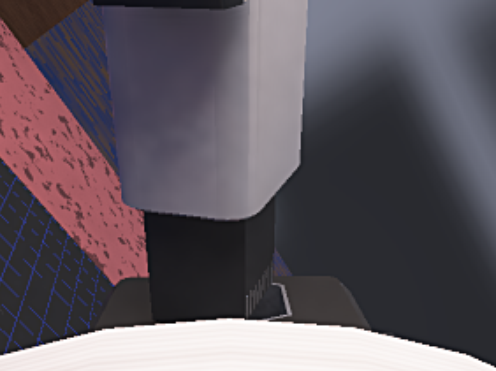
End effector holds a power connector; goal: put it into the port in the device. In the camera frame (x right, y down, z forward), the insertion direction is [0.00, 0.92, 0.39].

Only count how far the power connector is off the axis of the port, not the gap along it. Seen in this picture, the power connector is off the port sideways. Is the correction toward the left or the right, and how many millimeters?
Toward the right, 3 mm

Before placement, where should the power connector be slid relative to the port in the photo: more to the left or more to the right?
It should be slid more to the right.

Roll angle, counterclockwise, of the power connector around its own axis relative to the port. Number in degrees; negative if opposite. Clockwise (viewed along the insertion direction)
-20

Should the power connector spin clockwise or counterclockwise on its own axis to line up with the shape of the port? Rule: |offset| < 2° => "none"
Counterclockwise

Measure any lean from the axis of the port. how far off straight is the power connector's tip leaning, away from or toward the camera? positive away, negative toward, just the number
+10°

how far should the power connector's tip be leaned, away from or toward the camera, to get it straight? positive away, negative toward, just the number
-10°

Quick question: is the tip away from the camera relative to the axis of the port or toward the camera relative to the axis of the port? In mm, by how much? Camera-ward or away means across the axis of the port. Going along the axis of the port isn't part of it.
Toward, 4 mm

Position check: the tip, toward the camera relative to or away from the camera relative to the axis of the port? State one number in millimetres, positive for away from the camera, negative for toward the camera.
-4

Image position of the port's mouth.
[242, 299]

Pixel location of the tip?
[219, 296]

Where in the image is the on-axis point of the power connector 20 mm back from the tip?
[216, 160]

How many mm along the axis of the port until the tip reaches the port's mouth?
2 mm

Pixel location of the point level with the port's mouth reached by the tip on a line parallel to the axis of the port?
[219, 307]
